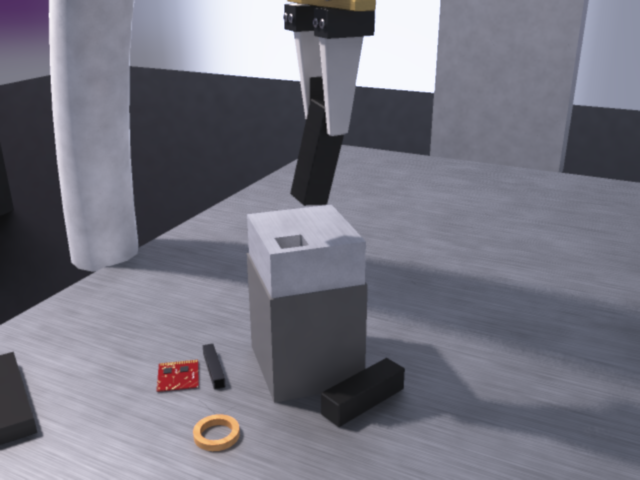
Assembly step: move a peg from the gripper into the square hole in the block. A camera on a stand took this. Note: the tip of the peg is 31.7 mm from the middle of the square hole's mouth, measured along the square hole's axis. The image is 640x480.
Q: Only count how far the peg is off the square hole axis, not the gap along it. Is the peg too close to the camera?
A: No.
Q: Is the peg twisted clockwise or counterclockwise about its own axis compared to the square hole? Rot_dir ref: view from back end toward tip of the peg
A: Counterclockwise
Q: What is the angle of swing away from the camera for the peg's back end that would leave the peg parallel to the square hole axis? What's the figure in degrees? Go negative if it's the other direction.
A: 2
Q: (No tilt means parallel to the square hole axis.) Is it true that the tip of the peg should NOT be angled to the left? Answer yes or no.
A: yes
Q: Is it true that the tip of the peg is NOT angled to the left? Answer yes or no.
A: no
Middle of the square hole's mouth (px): (291, 241)
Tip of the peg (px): (308, 199)
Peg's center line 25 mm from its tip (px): (315, 168)
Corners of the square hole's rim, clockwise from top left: (274, 237), (301, 234), (309, 245), (281, 249)
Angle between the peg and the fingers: 12 degrees
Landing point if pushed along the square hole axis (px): (308, 239)
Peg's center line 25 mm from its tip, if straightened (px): (308, 167)
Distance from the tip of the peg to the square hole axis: 14 mm
